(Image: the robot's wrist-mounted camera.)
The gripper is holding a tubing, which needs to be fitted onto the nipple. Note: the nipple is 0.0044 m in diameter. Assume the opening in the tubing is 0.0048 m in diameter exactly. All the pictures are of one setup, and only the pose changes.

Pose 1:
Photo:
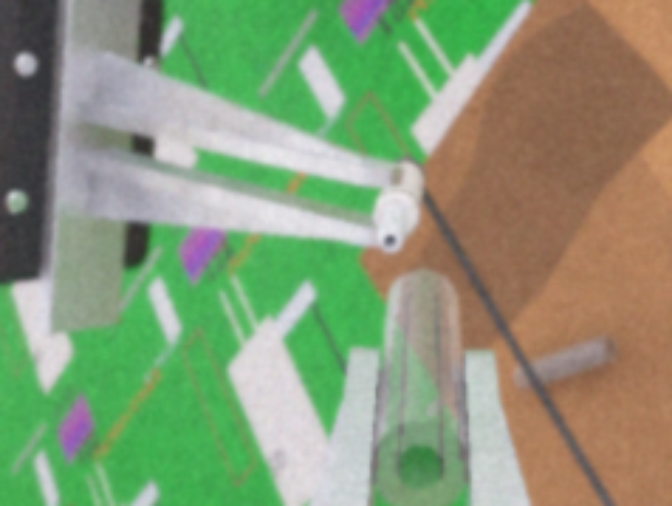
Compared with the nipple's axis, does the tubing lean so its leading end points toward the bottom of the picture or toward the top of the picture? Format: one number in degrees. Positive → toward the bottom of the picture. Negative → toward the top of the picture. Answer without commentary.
-6
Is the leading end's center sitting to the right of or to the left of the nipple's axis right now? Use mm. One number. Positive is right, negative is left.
5
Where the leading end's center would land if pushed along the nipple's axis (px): [425, 273]

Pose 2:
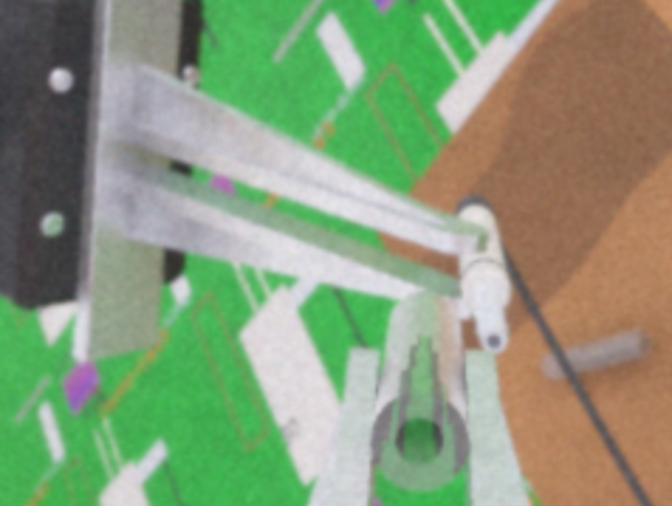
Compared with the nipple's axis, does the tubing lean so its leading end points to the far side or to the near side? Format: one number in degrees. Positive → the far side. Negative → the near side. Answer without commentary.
5
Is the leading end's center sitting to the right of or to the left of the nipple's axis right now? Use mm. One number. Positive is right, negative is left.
-10
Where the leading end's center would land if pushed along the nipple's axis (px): [424, 316]

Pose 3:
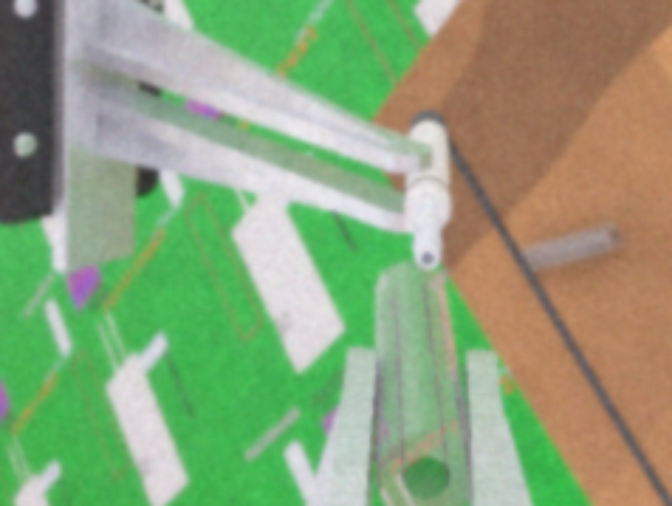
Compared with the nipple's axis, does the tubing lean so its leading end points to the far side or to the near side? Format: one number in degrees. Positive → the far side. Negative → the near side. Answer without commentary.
1
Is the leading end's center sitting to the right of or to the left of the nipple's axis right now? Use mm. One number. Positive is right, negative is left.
-2
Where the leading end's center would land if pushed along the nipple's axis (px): [411, 257]
